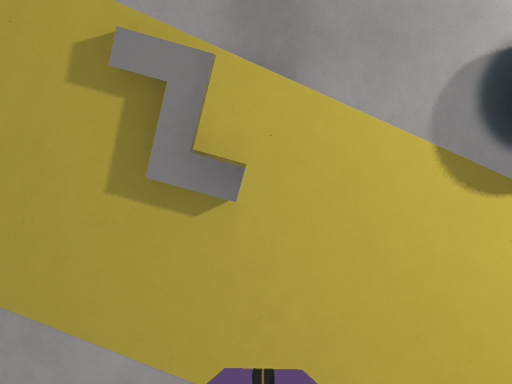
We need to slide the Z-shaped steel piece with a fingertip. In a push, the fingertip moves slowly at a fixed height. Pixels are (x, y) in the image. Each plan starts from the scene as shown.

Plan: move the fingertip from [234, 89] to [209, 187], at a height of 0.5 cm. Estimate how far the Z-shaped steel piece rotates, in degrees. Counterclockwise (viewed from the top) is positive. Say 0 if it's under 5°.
-14

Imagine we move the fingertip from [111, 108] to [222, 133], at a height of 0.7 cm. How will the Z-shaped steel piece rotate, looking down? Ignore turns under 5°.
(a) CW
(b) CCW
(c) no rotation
b

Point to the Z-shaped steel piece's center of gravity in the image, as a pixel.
[180, 116]
